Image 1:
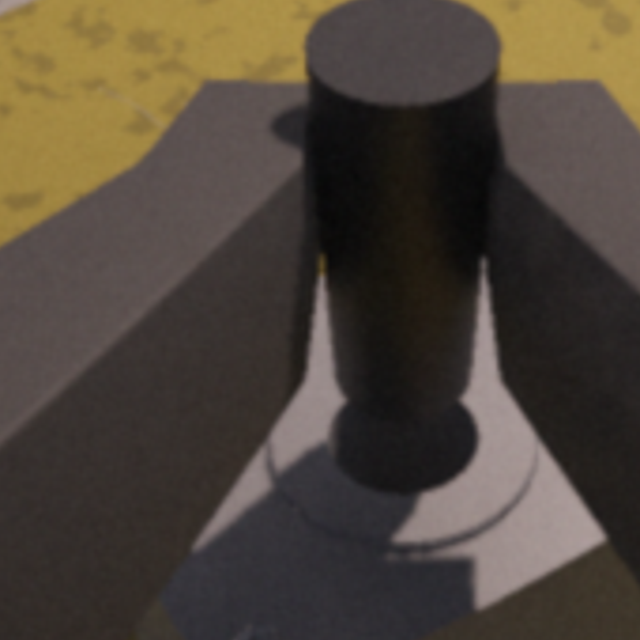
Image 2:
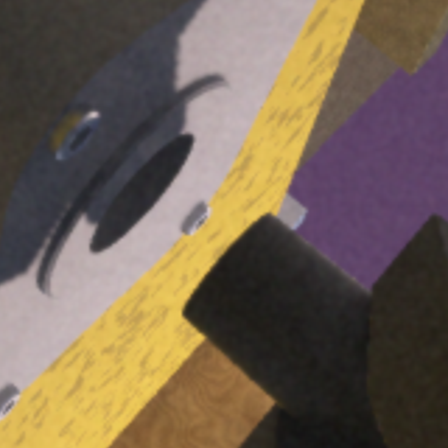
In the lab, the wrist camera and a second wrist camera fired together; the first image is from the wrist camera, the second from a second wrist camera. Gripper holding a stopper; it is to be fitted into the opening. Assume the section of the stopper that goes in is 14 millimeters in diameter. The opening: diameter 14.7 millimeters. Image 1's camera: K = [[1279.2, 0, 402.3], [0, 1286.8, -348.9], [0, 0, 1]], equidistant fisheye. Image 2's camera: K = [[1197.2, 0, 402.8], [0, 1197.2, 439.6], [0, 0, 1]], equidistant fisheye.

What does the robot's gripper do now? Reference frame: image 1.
It's lined up and straight, so push it straight in.

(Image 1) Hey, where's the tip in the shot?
(403, 369)

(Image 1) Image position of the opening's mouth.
(403, 436)

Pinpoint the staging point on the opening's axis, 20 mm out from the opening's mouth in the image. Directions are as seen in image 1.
(403, 302)

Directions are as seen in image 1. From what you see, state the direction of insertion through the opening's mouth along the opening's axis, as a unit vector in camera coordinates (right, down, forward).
[0.00, 0.95, 0.31]

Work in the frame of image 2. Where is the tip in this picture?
(226, 264)

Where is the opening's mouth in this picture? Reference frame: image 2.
(142, 193)

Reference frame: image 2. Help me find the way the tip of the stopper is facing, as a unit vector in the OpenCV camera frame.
[-0.76, -0.65, -0.07]

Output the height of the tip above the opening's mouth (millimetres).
11 mm

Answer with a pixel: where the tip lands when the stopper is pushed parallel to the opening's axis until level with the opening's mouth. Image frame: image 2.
(142, 193)

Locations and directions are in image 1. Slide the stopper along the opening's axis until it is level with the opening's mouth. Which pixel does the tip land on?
(402, 436)
